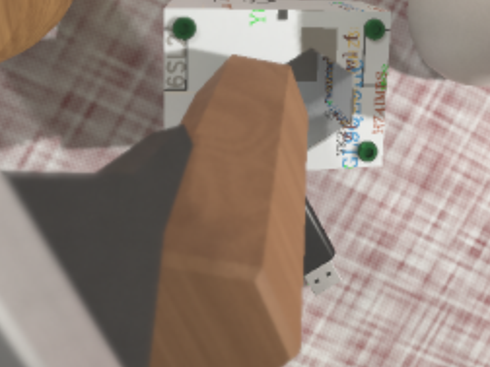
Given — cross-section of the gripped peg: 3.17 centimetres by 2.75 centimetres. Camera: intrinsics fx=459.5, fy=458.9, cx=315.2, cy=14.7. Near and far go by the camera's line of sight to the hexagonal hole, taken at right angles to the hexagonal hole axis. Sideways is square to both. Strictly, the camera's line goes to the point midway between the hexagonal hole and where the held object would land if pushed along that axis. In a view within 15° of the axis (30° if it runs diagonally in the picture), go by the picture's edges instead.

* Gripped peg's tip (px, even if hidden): [253, 102]
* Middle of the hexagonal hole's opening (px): [309, 100]
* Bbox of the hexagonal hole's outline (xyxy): [263, 52, 353, 147]
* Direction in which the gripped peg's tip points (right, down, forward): [0.00, -0.29, 0.96]
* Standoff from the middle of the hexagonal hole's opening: 7.6 mm
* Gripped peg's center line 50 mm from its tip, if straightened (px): [275, 191]
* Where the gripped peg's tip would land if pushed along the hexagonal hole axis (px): [251, 94]

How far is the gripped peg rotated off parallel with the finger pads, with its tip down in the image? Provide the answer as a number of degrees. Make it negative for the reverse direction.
0

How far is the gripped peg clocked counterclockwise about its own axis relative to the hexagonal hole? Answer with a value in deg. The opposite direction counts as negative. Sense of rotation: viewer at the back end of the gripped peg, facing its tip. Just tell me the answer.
21

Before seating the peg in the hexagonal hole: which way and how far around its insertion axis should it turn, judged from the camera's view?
clockwise 21°

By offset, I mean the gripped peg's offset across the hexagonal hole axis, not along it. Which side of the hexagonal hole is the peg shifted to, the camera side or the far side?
The camera side, 9.8 mm.

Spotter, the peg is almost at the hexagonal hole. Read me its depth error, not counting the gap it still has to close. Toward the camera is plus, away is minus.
+9.8 mm

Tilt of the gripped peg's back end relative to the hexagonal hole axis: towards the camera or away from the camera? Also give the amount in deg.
Away, 4°

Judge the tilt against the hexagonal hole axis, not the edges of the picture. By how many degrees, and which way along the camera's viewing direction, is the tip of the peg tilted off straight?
4° toward the camera
